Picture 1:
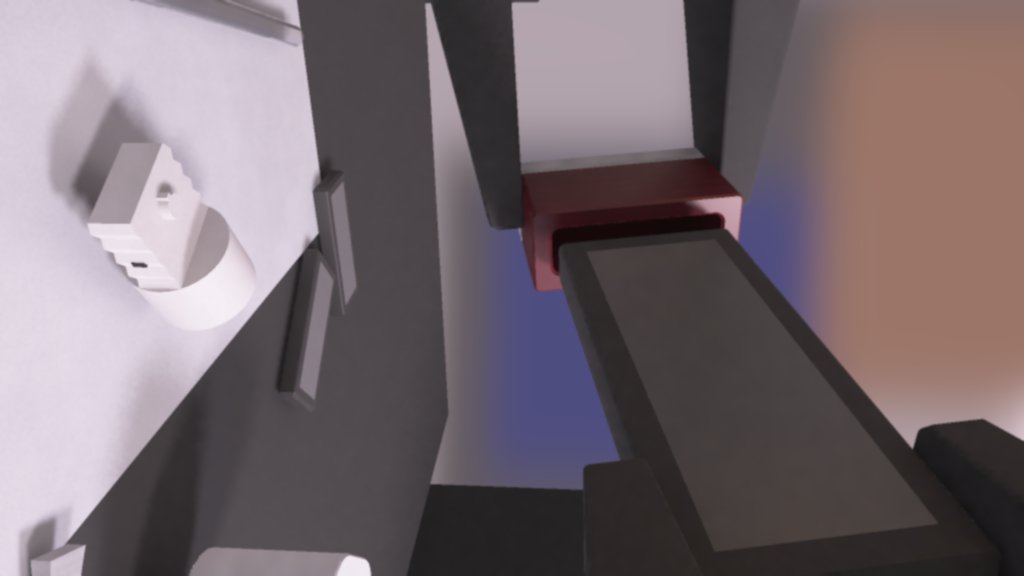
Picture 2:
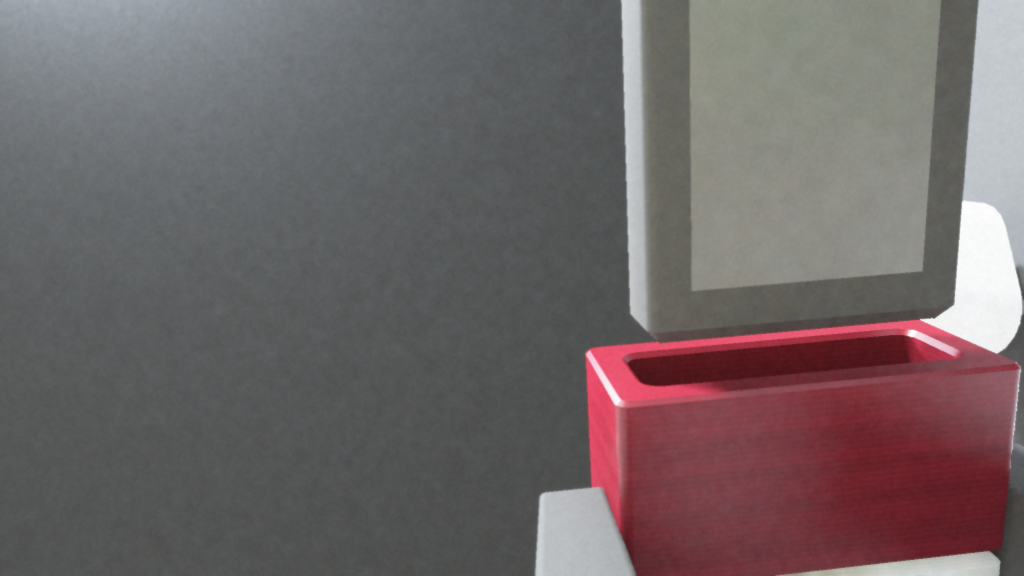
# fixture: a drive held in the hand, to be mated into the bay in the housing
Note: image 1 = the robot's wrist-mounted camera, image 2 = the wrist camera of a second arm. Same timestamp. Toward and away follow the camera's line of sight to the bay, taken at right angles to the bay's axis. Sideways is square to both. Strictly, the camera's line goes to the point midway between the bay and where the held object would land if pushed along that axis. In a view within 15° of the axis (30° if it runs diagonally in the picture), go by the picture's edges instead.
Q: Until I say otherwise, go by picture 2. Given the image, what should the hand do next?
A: It's lined up and straight, so push it straight in.
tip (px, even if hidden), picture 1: (642, 252)
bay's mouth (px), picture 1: (637, 244)
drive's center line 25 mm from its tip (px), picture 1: (688, 334)
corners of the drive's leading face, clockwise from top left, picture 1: (565, 246), (719, 231), (716, 258), (565, 273)
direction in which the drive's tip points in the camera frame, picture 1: [-0.11, -0.49, 0.86]
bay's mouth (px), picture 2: (786, 355)
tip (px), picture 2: (787, 323)
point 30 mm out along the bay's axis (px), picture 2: (794, 22)
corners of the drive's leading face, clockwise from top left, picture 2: (644, 328), (903, 304), (936, 319), (659, 344)
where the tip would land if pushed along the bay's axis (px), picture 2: (786, 355)
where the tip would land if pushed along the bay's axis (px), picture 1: (637, 244)
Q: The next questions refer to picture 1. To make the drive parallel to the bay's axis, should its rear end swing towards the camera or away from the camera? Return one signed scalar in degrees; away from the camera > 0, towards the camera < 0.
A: 0
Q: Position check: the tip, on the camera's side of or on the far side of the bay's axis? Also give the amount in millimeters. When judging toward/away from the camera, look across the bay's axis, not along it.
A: 0.0 mm
